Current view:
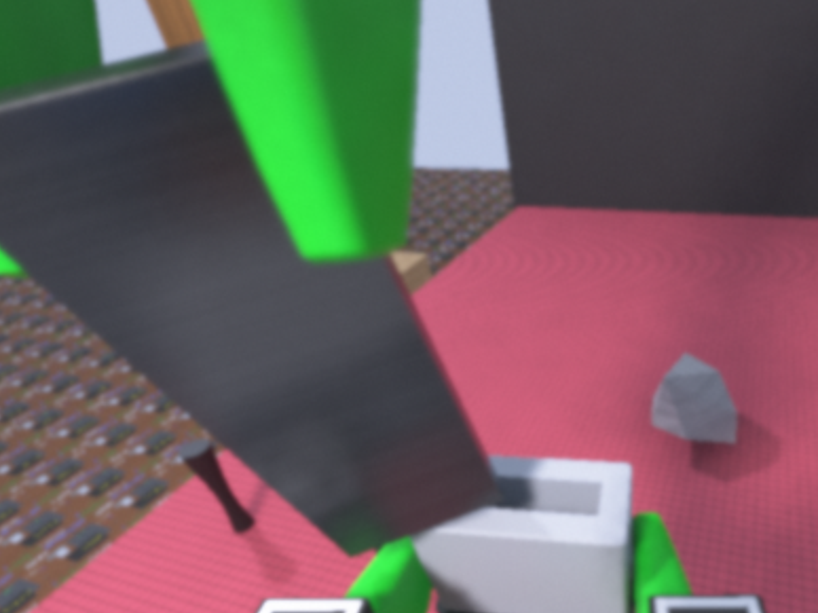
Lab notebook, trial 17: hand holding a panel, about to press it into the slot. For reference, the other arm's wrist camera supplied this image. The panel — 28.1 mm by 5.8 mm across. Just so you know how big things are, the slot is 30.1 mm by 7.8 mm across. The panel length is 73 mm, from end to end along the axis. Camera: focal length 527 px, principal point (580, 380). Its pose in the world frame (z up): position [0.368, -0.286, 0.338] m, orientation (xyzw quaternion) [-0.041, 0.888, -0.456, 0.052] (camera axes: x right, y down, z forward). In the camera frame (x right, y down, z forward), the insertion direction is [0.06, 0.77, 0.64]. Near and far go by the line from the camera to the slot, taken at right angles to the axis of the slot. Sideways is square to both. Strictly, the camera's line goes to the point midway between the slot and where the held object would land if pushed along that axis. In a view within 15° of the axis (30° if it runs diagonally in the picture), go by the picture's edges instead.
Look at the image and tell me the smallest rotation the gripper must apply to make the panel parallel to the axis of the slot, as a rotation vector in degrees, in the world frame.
[9, -3, 0]
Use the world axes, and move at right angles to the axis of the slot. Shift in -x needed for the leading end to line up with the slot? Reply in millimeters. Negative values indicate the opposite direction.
16
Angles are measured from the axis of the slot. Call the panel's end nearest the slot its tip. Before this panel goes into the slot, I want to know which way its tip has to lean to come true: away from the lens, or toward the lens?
Toward the lens
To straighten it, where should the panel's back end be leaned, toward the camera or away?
It should be leaned away from the camera.
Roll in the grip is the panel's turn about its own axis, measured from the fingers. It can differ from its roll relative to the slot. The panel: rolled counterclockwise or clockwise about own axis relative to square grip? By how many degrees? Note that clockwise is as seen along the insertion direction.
25.4° counterclockwise
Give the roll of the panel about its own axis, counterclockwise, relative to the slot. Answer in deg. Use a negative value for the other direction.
25.7
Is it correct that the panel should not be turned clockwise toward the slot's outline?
No
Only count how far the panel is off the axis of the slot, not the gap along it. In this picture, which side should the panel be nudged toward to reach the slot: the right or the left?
It should be nudged toward the right.
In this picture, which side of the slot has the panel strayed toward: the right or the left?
It has strayed toward the left.
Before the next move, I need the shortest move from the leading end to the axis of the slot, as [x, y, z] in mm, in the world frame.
[-15.7, -7.7, 0.5]
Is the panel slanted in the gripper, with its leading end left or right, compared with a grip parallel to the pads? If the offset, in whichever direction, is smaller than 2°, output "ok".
ok
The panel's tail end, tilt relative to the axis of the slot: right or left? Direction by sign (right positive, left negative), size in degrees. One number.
-7.3
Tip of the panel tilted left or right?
Right
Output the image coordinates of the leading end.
(427, 515)
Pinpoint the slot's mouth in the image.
(521, 493)
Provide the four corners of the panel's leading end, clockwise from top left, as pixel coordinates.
(349, 530), (497, 475), (504, 501), (351, 559)
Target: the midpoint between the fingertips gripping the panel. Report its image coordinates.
(198, 265)
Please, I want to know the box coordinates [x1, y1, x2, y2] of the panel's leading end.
[349, 475, 504, 559]
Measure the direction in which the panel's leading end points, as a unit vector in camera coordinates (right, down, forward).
[0.13, 0.66, 0.74]
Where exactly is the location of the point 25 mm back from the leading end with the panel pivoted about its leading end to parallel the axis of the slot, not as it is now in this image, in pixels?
(386, 415)
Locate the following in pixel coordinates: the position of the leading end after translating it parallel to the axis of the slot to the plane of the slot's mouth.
(429, 522)
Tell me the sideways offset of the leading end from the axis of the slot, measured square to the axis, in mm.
17
